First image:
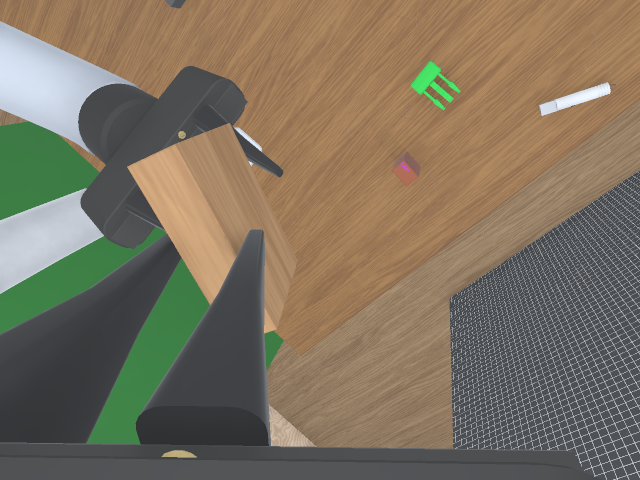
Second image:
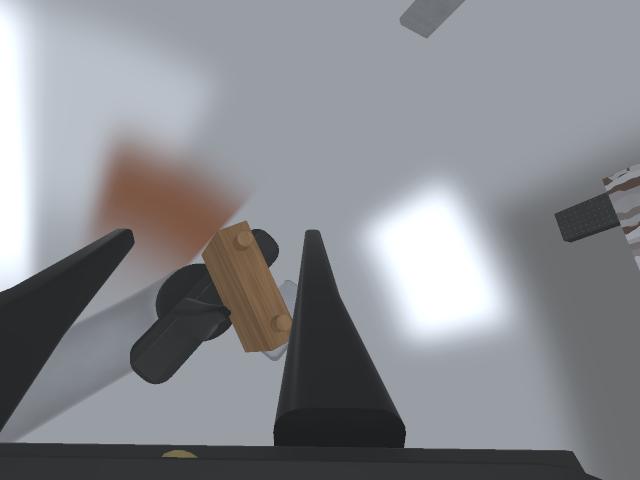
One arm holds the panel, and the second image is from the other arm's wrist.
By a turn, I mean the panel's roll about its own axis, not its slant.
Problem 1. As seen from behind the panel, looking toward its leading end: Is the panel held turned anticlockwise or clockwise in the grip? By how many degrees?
anticlockwise, 24°
